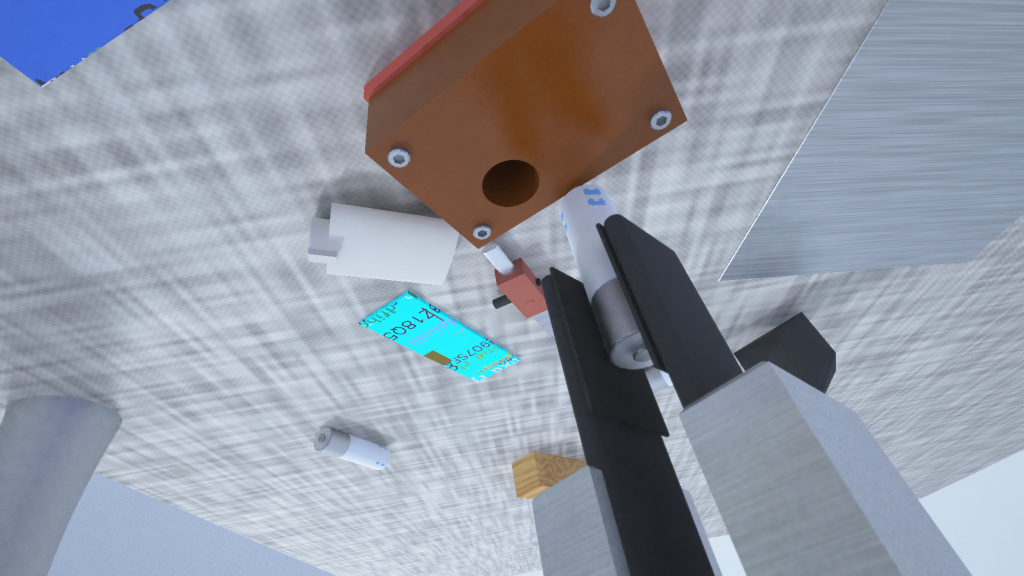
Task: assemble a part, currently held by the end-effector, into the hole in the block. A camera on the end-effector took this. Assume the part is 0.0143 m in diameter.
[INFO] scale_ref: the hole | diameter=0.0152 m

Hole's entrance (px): (510, 184)
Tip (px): (584, 205)
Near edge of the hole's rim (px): (502, 161)
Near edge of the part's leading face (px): (579, 185)
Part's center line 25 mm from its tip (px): (609, 267)
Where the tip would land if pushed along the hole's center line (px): (582, 201)
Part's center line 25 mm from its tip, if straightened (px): (609, 272)

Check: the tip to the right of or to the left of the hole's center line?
Right

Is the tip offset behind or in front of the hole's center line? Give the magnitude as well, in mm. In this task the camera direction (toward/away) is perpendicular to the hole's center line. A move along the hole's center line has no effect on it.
13.7 mm behind

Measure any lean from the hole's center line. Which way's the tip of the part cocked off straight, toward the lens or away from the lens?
Away

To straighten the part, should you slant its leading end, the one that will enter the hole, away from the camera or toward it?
toward
